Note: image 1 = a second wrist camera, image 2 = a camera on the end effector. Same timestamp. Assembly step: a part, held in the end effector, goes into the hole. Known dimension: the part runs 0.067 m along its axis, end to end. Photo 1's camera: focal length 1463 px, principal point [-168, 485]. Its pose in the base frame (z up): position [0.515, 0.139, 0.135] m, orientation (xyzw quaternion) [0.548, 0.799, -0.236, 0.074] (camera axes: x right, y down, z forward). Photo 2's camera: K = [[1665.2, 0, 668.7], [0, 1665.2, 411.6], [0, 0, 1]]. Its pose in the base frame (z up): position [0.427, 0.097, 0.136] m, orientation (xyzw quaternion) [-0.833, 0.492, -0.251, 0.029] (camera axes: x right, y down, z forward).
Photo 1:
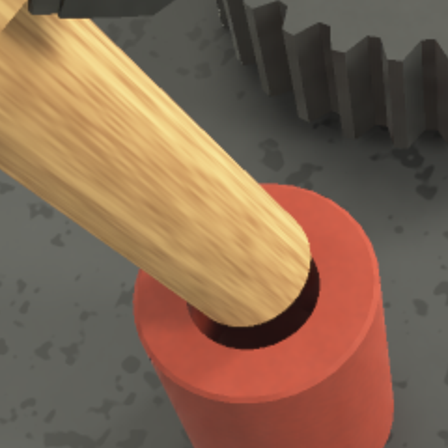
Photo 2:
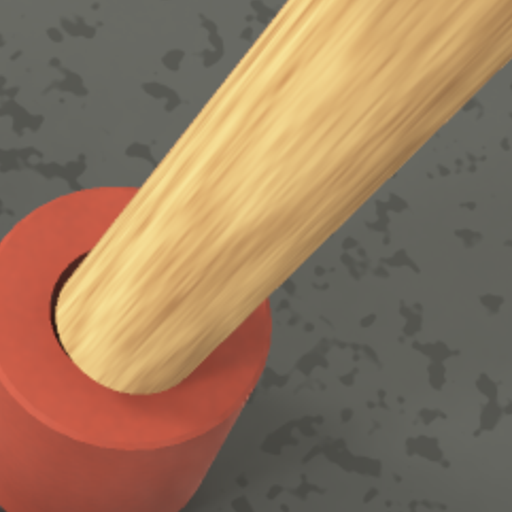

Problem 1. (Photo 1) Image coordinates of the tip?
[248, 266]
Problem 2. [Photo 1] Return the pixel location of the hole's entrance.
[251, 289]
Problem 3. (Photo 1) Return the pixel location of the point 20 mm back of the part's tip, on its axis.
[149, 184]
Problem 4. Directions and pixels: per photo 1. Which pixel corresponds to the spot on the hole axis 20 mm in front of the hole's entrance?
[216, 170]
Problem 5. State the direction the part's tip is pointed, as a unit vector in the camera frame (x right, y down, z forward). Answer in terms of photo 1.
[0.57, 0.17, 0.80]
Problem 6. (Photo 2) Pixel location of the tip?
[130, 325]
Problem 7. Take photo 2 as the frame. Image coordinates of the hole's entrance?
[130, 313]
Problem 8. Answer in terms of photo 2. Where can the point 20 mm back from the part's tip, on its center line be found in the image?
[247, 195]
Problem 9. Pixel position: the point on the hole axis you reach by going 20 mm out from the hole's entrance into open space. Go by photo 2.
[167, 196]
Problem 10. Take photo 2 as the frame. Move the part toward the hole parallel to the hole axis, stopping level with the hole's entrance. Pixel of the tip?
[128, 332]
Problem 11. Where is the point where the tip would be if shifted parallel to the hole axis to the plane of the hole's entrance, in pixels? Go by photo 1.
[250, 273]
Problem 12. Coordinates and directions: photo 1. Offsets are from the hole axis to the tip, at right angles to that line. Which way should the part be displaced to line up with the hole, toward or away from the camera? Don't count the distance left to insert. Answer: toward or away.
toward
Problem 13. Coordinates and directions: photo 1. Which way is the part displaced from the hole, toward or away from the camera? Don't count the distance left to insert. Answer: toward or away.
away
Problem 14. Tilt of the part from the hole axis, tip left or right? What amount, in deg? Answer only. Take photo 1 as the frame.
14° right
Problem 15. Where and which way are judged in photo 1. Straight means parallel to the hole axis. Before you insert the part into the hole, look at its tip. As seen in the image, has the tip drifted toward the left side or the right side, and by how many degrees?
The right side, 14 degrees
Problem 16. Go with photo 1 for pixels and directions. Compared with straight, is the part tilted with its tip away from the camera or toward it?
It's tilted with its tip away from the camera.
